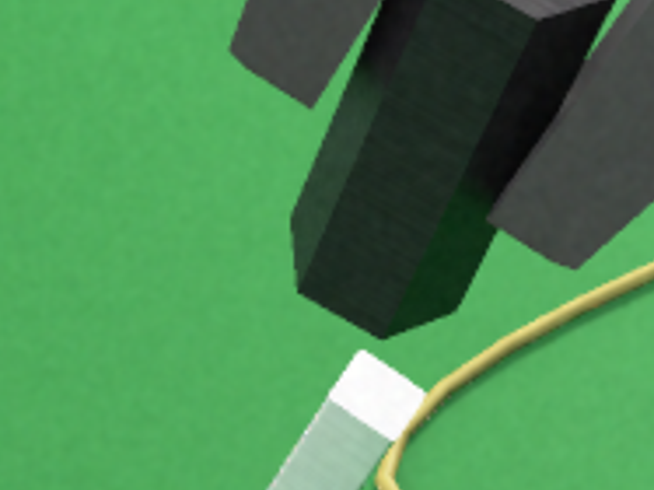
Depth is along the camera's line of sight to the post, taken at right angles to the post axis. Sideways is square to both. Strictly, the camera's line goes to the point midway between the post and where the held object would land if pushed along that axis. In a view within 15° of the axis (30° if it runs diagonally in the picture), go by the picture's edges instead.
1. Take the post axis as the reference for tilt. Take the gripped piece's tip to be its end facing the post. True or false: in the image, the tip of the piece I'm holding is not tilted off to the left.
True
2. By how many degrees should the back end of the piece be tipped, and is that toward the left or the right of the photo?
5°, toward the right.
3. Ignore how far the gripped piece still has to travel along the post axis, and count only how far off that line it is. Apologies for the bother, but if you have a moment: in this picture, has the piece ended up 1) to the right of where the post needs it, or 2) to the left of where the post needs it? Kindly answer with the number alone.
2
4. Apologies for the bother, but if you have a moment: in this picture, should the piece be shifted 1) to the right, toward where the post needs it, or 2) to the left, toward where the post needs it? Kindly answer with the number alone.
1
